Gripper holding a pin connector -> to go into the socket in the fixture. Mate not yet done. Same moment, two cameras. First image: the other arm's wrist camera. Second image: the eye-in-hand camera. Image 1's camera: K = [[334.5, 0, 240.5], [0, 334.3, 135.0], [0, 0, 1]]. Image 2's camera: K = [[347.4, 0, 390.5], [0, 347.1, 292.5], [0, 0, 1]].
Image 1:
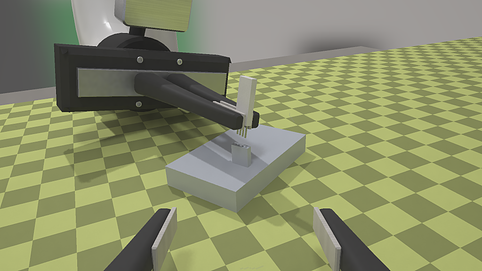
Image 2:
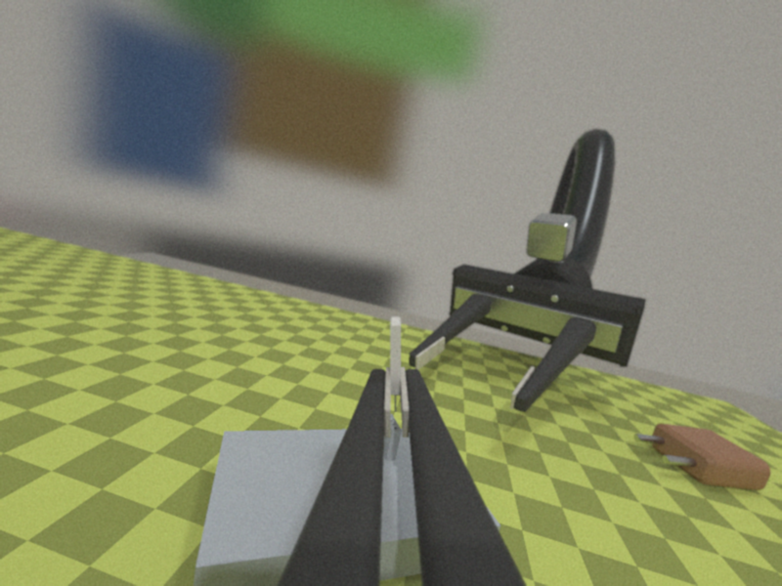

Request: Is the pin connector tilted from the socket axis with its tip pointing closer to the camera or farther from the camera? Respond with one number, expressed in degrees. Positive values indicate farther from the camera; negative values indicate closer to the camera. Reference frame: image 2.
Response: 2
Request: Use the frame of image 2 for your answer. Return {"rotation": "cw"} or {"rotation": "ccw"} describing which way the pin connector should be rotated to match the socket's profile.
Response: {"rotation": "ccw"}
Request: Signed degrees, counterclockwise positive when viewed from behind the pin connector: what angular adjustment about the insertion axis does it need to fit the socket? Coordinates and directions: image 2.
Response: +19
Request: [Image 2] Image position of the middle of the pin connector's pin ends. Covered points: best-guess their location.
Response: [395, 406]
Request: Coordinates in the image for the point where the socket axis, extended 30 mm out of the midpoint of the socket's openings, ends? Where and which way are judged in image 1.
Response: [239, 96]
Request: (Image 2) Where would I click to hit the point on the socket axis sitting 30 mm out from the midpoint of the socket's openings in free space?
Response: [408, 348]
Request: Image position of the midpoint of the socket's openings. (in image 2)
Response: [392, 422]
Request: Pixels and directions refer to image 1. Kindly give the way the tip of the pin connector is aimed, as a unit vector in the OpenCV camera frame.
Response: [-0.12, 0.95, 0.29]
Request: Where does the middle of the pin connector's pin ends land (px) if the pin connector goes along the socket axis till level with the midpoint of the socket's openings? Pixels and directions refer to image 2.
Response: [392, 421]
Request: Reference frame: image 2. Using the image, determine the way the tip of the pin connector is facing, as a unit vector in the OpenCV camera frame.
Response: [0.00, 0.98, 0.18]
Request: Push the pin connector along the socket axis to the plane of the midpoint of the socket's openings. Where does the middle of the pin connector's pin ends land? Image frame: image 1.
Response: [241, 145]
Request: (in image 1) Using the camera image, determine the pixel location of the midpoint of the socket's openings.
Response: [240, 145]
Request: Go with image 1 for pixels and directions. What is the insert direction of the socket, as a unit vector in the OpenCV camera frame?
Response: [0.04, 0.91, 0.41]
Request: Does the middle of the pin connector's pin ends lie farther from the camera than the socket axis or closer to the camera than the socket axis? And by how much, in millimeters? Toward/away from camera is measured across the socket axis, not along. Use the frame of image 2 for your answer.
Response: 0.6 mm farther
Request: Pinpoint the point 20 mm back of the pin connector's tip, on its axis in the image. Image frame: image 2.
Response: [395, 356]
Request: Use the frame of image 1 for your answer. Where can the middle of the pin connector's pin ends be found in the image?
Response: [241, 135]
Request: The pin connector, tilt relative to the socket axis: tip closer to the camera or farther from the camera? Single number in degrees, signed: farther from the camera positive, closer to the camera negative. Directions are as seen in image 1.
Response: -7
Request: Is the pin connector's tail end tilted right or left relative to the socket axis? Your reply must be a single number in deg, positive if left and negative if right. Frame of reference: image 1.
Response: -9
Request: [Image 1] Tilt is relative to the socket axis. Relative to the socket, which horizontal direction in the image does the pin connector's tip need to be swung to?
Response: Right
